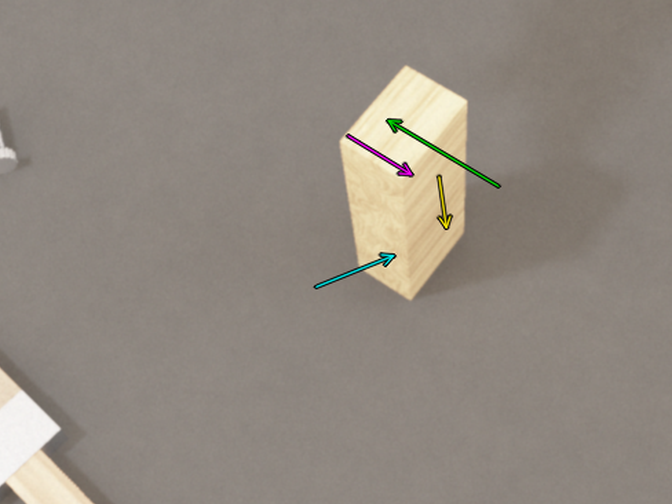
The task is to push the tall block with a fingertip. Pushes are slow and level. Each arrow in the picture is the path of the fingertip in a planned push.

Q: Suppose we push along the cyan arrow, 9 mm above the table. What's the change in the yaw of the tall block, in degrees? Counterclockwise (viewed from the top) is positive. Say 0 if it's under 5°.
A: 0
